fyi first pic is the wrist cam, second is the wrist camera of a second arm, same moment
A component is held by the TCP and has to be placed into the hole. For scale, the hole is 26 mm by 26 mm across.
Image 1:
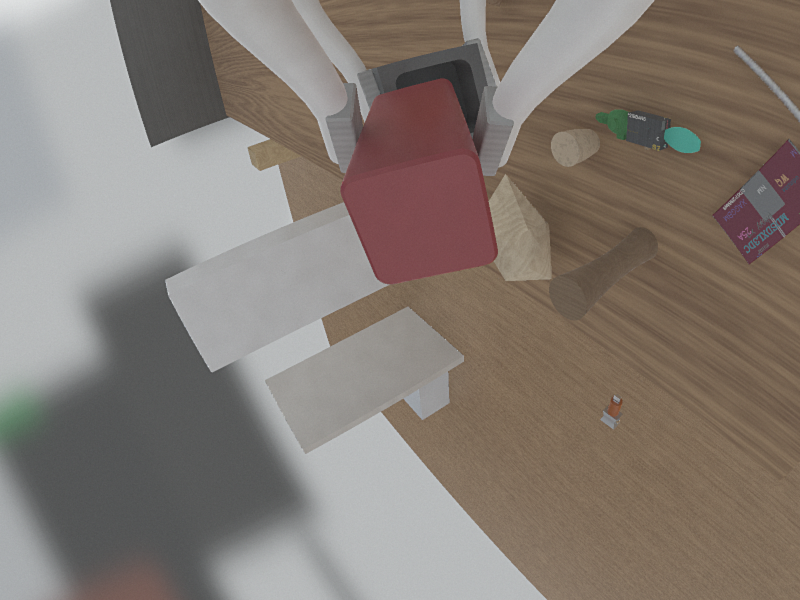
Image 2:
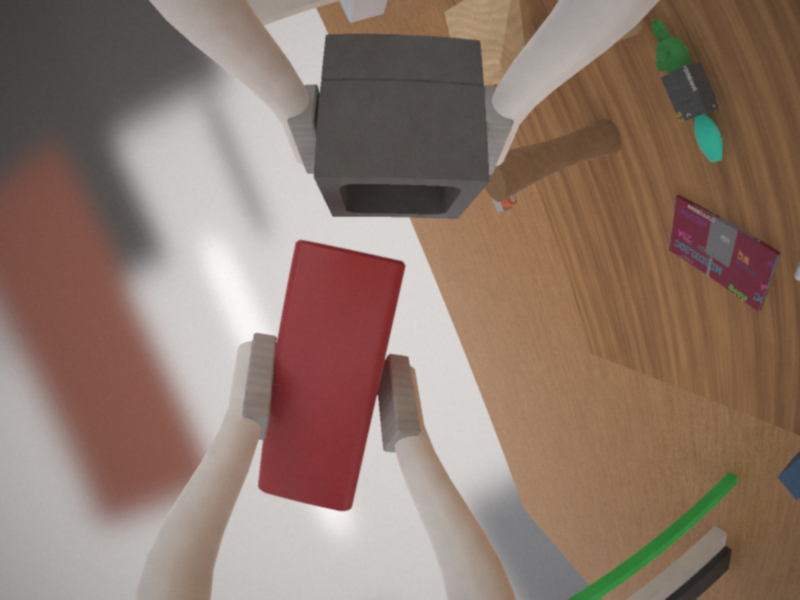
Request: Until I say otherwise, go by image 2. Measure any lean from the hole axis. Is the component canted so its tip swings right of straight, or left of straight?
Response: Right

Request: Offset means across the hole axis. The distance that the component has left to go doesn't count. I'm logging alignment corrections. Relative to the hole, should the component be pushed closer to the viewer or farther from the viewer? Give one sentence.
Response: It should be pushed closer to the viewer.

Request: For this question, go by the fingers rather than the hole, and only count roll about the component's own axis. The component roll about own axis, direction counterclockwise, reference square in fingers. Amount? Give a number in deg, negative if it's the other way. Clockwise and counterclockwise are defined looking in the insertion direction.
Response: 17

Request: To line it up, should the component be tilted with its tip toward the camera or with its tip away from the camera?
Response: Tilt it 8° with its tip away from the camera.

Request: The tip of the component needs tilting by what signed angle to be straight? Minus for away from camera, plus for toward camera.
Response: -8°
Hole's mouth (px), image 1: (441, 102)
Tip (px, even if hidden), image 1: (420, 122)
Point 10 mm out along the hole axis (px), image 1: (448, 104)
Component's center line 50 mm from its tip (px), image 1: (422, 194)
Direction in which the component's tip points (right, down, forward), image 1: [0.04, -0.66, 0.75]
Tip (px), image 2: (354, 250)
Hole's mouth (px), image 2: (398, 200)
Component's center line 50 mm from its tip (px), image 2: (317, 442)
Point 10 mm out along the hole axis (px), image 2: (397, 243)
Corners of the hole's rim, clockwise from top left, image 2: (337, 183), (464, 186), (444, 215), (346, 213)
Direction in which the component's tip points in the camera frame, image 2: [0.22, -0.97, -0.10]
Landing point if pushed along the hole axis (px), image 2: (356, 203)
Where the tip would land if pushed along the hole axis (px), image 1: (414, 118)
